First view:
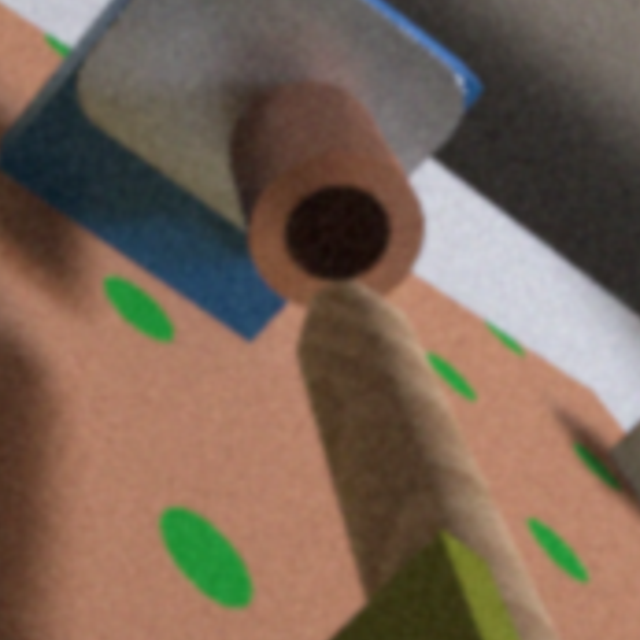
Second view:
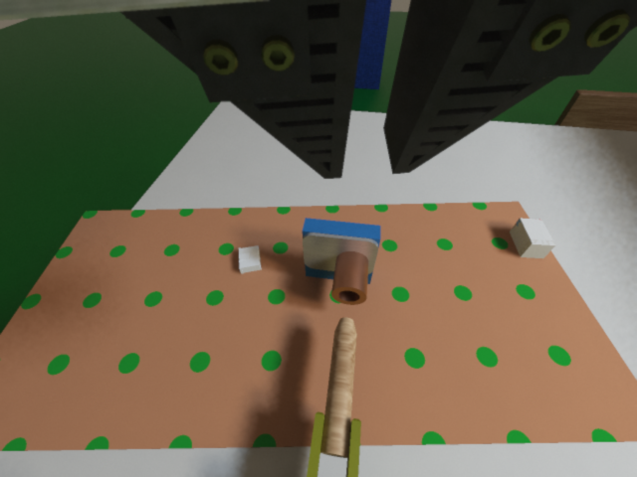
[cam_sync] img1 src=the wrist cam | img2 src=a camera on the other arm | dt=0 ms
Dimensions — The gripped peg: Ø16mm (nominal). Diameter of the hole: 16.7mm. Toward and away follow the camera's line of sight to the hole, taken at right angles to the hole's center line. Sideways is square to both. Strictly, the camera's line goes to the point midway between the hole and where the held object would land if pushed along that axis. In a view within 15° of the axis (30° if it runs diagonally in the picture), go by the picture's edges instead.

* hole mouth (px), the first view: (337,233)
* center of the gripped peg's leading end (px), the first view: (342,312)
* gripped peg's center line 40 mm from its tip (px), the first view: (411,498)
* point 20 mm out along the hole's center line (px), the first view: (363,298)
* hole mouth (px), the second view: (348,296)
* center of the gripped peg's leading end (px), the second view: (346,320)
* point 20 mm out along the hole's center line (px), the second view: (346,320)
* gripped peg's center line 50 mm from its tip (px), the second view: (339,394)
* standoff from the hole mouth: 18.1 mm
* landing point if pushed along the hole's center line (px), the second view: (348,298)
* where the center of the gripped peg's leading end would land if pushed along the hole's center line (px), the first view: (320,253)
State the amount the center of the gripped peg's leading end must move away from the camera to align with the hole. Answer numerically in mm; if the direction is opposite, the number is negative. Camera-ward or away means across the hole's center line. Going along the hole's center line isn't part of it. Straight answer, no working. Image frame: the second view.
-4.2
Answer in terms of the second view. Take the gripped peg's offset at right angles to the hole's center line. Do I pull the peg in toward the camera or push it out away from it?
Pull it in toward the camera, 4.2 mm.
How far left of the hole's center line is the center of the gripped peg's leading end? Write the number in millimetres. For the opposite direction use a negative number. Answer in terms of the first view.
3.5
